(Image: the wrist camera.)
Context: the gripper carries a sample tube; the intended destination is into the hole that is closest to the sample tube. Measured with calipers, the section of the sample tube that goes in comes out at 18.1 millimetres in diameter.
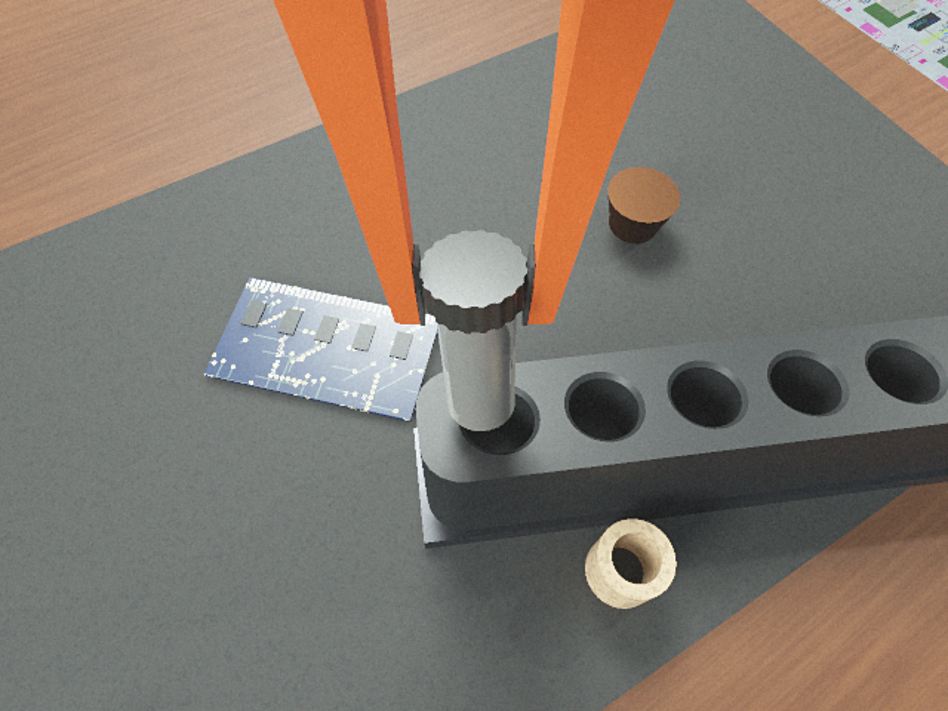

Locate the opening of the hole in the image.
(499, 417)

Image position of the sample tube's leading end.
(481, 404)

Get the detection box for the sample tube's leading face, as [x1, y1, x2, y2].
[451, 379, 511, 430]

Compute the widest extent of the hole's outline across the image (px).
72

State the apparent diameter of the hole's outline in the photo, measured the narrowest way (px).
63

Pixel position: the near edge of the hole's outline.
(498, 450)

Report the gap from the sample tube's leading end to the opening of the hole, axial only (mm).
7.3

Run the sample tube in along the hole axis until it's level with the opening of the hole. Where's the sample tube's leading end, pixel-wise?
(481, 417)

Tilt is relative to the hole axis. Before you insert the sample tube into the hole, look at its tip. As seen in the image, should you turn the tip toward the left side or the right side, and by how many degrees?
The left side, 3 degrees

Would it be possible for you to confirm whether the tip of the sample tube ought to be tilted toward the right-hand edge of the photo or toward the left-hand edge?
It ought to be tilted toward the left-hand edge.

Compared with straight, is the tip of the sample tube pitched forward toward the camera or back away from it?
The tip is pitched forward toward the camera.

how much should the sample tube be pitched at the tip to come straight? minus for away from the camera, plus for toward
-3°
